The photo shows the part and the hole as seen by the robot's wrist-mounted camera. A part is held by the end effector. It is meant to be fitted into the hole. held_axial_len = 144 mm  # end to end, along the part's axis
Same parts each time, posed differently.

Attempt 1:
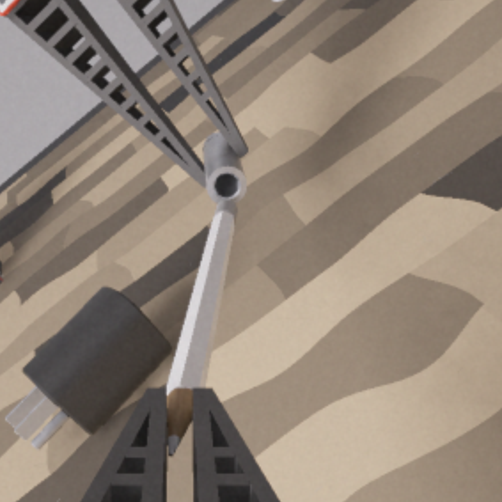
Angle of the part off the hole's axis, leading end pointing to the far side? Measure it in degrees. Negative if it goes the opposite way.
4
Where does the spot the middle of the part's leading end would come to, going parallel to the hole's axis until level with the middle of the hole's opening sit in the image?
[226, 208]
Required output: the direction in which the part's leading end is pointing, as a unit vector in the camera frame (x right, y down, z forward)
[0.14, -0.47, 0.87]

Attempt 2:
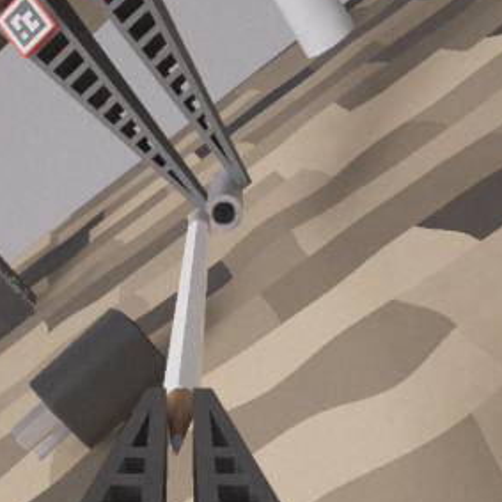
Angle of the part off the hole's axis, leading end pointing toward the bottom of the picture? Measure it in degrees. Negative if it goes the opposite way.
0
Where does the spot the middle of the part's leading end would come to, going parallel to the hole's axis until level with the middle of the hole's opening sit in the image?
[201, 212]
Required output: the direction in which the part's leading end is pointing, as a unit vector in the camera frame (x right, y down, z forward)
[0.07, -0.45, 0.89]

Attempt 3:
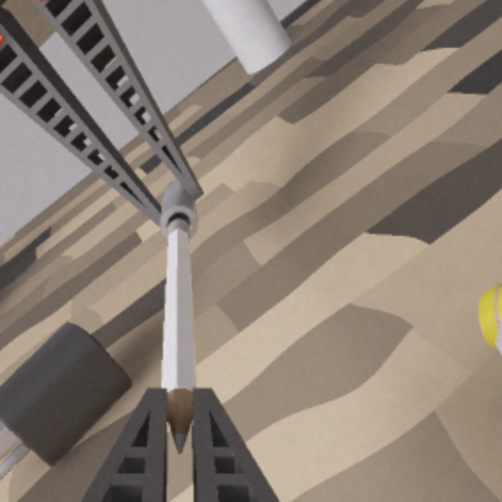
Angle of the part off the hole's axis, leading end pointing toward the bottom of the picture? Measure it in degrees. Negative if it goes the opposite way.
0
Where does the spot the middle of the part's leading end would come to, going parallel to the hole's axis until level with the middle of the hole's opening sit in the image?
[178, 224]
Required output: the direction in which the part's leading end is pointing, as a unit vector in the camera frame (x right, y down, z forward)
[0.01, -0.42, 0.91]
